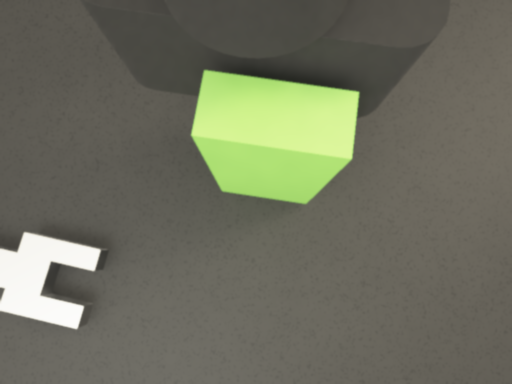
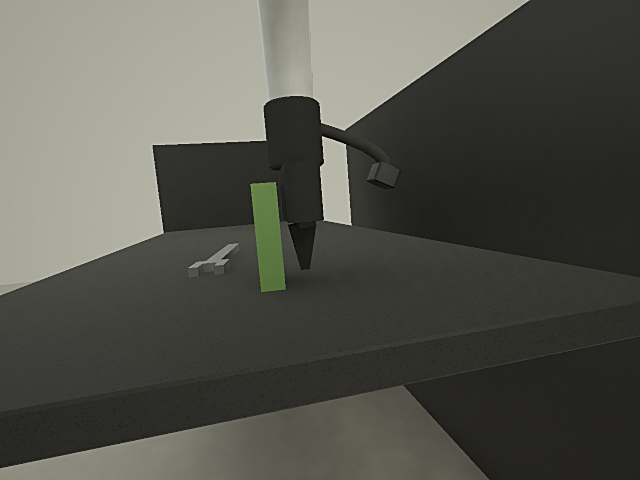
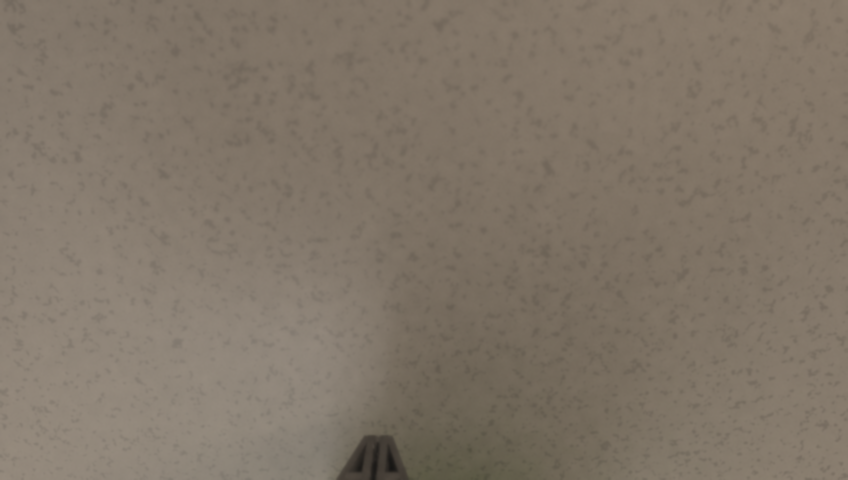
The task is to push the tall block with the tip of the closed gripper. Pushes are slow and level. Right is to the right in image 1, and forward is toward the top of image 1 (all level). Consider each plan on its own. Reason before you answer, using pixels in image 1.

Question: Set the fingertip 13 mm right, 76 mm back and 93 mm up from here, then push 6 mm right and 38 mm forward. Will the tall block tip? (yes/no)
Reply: Center of mass: [270, 156]
Path: [290, 209] to [303, 116]
The push is 104 mm up, and the edge of the base is 15 mm past the center of mass.
Tipping takes table friction over about 0.1, and most tables have more.
Answer: yes

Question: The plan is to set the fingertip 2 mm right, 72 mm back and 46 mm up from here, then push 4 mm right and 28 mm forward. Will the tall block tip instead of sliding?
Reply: Center of mass: [270, 156]
Path: [260, 212] to [268, 160]
The push is 57 mm up, and the edge of the base is 13 mm past the center of mass.
Tipping takes table friction over about 0.2, and most tables have more.
Answer: Yes
